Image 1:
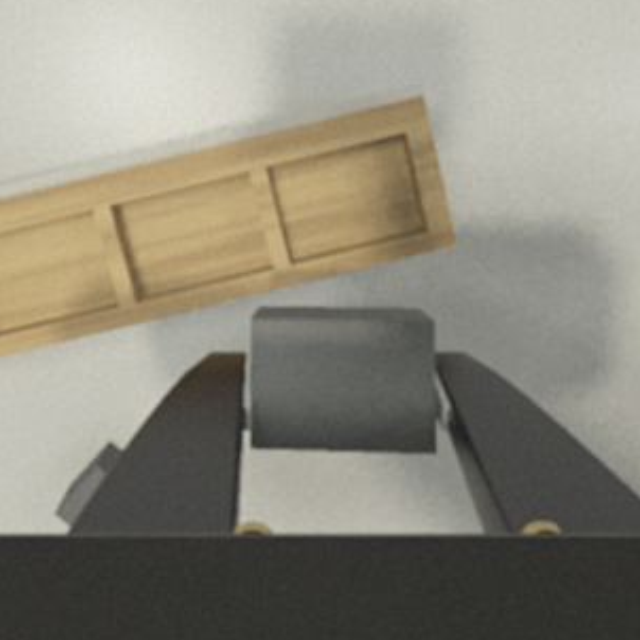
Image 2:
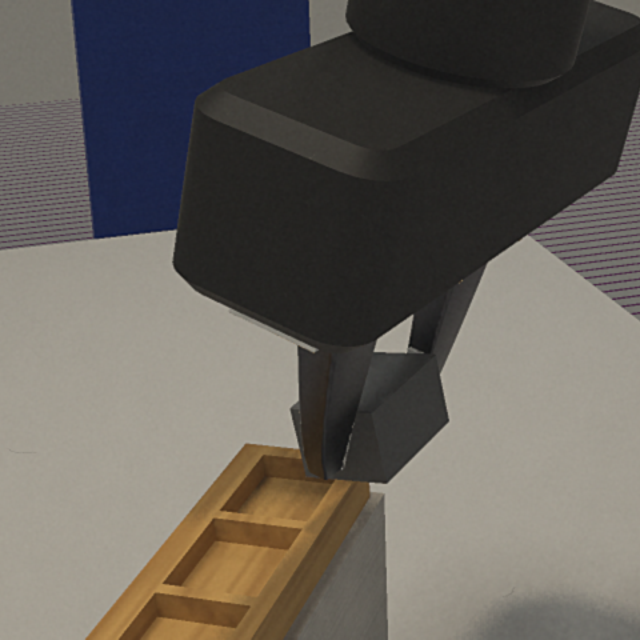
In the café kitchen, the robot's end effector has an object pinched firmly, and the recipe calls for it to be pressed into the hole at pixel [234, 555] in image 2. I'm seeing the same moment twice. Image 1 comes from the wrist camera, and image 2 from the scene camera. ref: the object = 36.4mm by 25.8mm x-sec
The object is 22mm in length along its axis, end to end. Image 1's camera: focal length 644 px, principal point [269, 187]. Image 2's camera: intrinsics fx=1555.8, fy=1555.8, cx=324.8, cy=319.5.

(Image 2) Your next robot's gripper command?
Swing the object's tail end 10° right, pivoting on its leading end. Twist it 14° counterclockwise, as seen from its tail end. Move the object 41.1 mm left and 15.7 mm closer to the camera. Then guide it straight in.
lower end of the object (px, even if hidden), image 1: [338, 363]
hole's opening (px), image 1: [192, 237]
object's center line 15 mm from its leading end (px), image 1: [340, 378]
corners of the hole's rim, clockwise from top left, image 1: [109, 205], [249, 170], [274, 269], [135, 303]
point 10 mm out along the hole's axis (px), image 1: [187, 244]
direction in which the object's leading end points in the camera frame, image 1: [0.07, 0.07, 1.00]
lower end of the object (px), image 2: [379, 449]
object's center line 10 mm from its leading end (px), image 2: [372, 417]
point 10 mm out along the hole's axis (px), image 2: [232, 523]
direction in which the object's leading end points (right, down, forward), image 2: [0.21, 0.92, 0.34]
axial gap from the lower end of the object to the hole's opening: 22.2 mm
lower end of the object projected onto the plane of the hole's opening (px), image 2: [381, 520]
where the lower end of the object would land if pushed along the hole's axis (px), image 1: [328, 333]
